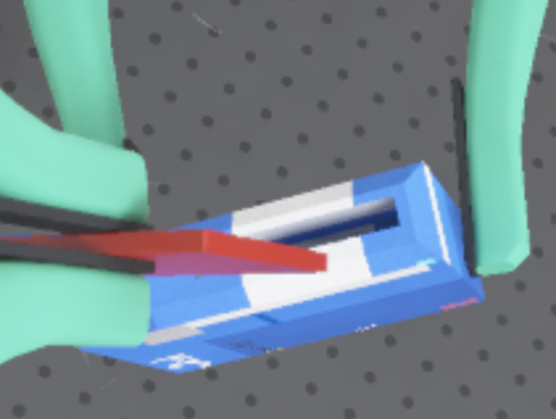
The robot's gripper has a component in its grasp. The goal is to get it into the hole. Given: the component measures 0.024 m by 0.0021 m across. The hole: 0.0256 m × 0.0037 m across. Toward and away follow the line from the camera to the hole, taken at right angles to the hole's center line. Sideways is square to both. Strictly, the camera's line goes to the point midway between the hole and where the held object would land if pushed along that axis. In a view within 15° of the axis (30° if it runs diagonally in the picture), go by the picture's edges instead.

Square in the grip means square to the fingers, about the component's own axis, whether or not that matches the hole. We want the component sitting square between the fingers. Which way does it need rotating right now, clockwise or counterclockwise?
It needs rotating counterclockwise, by 2°.

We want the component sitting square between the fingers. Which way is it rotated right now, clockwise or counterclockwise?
Right now it's rotated clockwise, by 2°.

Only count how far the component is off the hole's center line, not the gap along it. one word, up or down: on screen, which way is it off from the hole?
down

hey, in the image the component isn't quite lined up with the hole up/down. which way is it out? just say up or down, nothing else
down

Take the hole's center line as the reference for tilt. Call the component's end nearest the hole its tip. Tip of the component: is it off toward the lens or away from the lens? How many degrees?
Toward the lens, 4°

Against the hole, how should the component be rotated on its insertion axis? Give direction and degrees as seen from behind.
Anticlockwise 14°

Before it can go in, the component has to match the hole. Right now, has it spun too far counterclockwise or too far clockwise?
clockwise

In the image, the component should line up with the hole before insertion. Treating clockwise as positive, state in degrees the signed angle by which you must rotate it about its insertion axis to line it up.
-14°

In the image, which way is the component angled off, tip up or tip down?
Tip up
